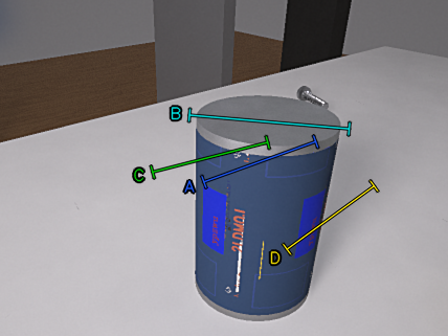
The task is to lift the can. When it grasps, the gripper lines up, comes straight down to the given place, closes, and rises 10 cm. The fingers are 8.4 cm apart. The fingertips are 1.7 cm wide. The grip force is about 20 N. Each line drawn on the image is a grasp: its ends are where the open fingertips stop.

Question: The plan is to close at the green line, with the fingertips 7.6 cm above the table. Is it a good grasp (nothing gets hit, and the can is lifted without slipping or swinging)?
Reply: No
